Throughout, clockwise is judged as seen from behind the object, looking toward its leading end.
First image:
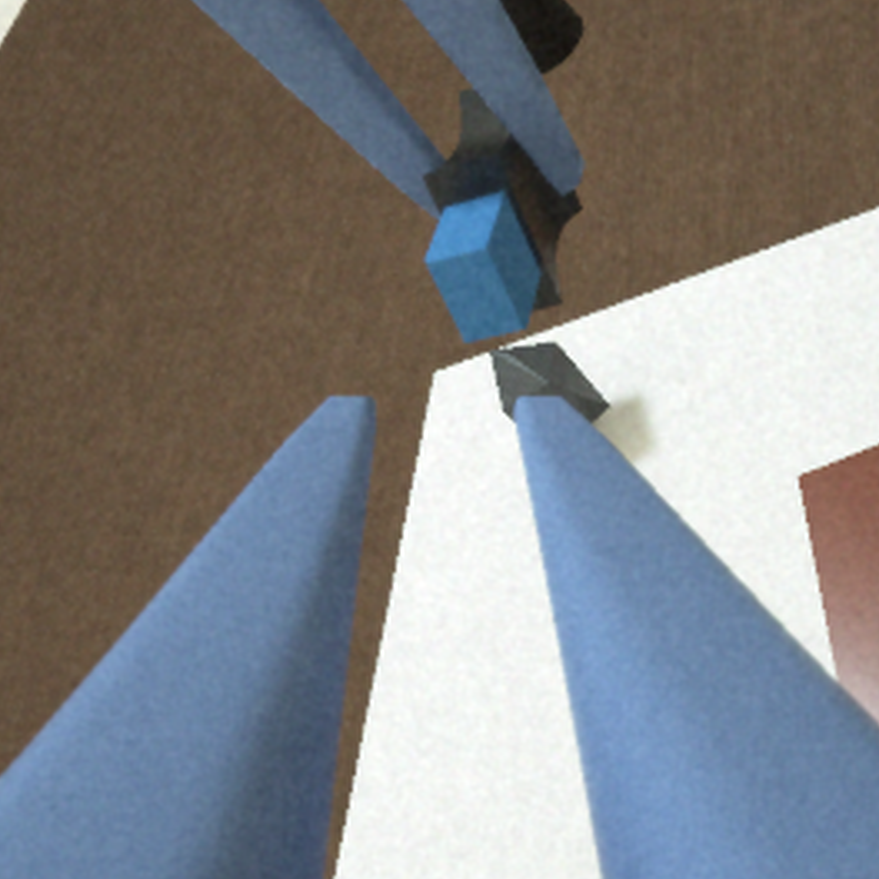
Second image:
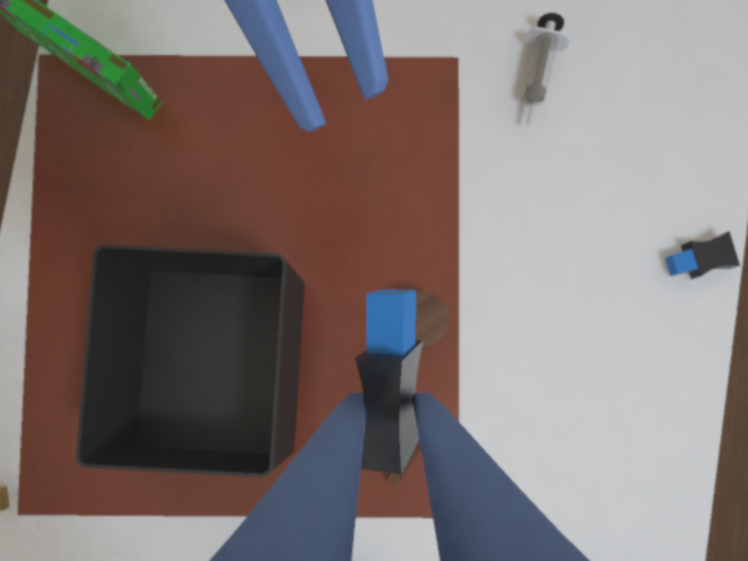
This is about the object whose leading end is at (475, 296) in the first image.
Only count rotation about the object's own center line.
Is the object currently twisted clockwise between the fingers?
No
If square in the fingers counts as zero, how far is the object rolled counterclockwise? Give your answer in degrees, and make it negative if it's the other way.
15
